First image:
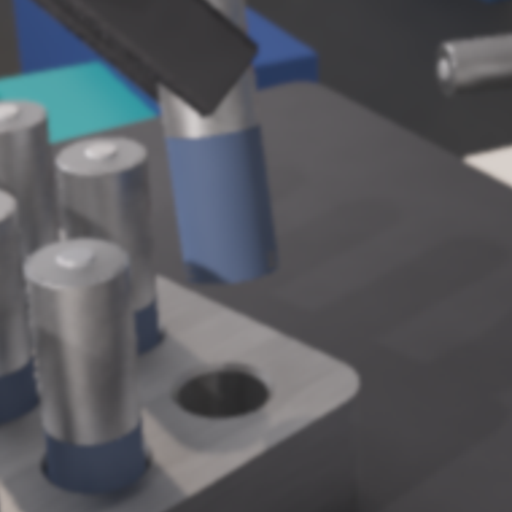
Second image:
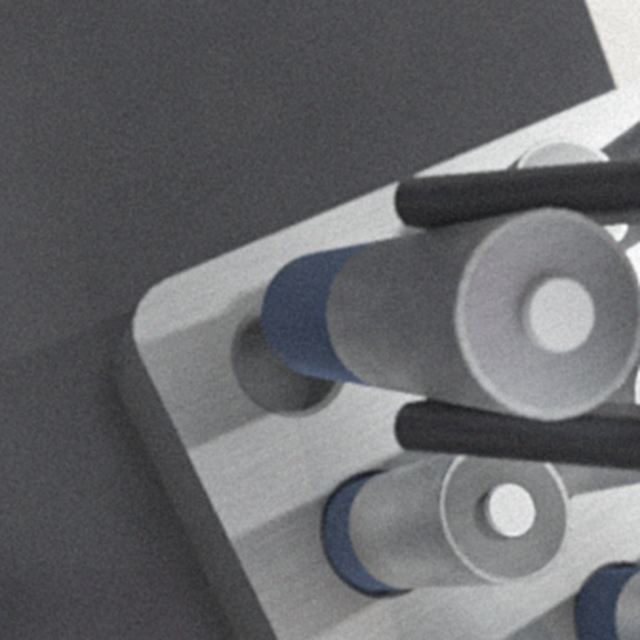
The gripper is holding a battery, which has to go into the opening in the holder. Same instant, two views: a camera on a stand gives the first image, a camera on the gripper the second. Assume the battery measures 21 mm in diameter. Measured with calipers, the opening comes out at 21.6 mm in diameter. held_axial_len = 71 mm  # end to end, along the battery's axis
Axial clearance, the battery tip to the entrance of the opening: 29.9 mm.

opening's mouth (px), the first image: [223, 389]
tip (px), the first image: [233, 273]
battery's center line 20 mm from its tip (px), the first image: [220, 185]
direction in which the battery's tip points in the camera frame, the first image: [0.13, 0.97, 0.20]
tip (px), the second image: [320, 314]
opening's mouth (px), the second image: [290, 357]
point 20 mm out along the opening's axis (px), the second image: [322, 330]
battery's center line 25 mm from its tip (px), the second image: [377, 314]
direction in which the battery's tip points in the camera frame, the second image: [-0.20, 0.00, 0.98]
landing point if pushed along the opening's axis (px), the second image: [271, 356]
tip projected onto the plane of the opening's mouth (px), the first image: [238, 386]
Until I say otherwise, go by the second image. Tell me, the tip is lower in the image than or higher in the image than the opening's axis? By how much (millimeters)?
0 mm
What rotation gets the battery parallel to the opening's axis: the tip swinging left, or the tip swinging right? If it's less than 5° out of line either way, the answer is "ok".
ok
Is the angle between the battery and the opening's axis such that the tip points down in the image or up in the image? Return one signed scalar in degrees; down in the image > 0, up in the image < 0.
-16
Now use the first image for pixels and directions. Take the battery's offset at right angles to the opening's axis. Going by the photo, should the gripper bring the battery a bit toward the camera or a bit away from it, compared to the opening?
A bit toward the camera, 1 mm.
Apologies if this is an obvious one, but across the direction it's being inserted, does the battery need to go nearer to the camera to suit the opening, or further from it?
nearer
